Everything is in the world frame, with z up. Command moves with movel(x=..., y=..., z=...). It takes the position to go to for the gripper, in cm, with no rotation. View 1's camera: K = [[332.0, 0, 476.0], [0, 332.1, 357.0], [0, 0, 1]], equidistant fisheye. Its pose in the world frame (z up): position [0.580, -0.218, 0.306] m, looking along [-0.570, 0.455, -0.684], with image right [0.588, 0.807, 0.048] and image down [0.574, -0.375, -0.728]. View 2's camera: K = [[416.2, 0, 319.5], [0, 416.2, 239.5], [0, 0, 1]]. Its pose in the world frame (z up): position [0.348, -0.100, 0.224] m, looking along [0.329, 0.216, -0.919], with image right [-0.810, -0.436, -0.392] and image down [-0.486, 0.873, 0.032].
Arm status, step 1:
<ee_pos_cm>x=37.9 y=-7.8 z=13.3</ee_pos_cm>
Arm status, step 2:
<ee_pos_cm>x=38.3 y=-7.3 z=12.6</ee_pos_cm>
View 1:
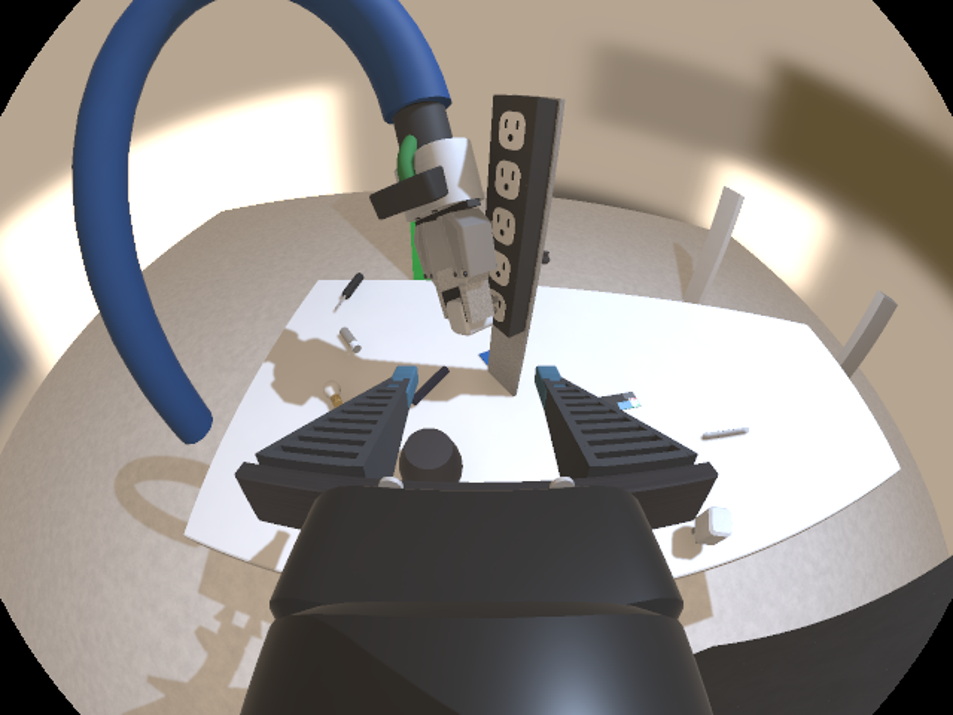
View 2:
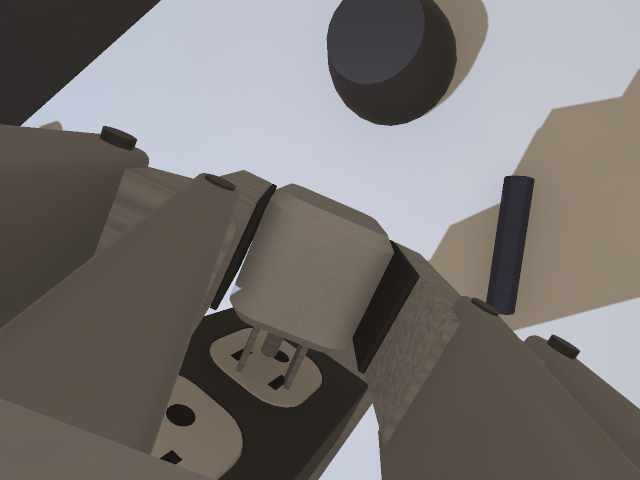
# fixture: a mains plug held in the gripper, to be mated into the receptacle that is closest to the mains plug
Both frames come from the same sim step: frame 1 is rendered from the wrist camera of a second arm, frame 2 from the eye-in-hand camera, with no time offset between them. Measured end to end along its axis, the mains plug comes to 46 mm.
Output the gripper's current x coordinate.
38.3 cm
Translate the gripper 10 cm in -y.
movel(x=38.3, y=-17.3, z=12.6)
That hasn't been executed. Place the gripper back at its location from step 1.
movel(x=37.9, y=-7.8, z=13.3)
